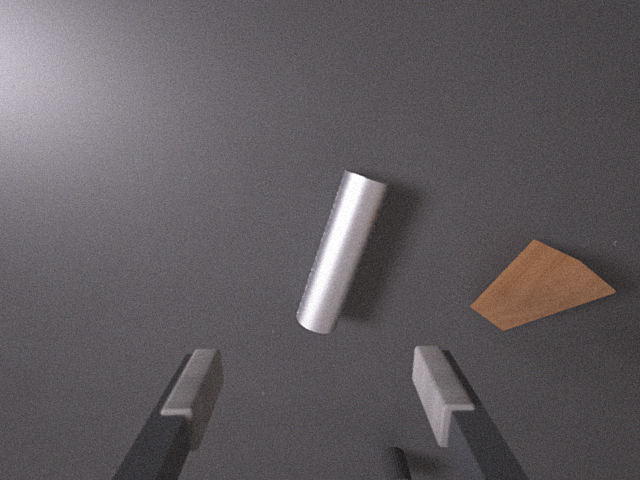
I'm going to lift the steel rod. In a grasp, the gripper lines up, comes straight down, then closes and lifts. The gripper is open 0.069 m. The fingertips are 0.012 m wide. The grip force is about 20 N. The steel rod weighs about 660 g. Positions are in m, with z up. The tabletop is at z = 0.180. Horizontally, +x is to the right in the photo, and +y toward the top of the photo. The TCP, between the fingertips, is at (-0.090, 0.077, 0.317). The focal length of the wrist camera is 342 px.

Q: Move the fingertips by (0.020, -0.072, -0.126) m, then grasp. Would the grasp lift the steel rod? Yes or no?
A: No
